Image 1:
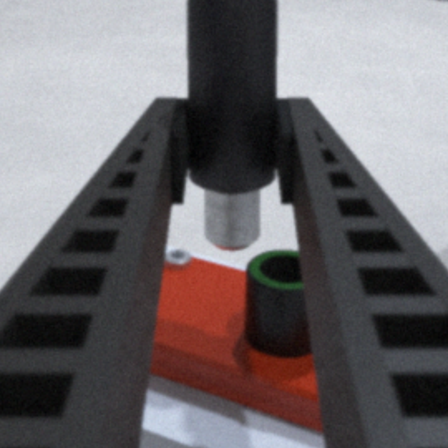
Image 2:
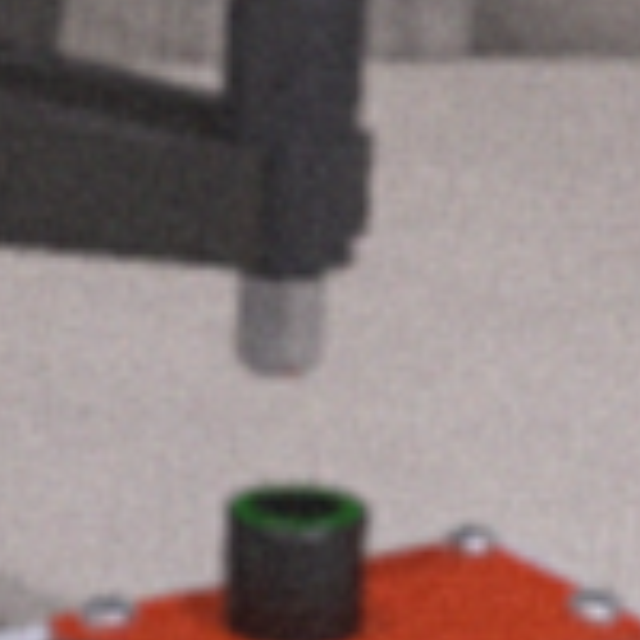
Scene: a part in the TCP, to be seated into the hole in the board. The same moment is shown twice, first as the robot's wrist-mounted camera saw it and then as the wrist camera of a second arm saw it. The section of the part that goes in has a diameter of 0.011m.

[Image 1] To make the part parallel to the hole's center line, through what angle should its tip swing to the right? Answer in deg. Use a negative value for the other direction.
-1

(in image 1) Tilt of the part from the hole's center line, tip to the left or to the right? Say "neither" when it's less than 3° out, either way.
neither

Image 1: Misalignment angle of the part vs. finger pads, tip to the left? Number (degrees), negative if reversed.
0

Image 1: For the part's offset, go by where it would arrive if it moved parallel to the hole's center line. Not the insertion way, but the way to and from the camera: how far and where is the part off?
11 mm too close to the camera

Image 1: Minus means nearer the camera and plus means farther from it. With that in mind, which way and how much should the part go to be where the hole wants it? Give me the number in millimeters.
+11 mm
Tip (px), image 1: x=232, y=241
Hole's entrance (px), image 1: x=286, y=268
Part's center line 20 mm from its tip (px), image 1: x=232, y=144
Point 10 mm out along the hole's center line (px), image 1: x=288, y=225
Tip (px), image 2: x=277, y=370
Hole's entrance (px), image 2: x=297, y=505
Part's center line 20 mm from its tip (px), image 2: x=286, y=210
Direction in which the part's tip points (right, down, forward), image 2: [-0.07, 0.97, 0.23]
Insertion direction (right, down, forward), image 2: [-0.05, 0.97, 0.25]
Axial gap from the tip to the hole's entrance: 12 mm
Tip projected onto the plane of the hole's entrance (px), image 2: x=274, y=461
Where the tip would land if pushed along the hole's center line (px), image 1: x=230, y=296

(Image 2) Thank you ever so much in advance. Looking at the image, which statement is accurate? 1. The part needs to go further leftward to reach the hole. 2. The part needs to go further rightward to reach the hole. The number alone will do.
2
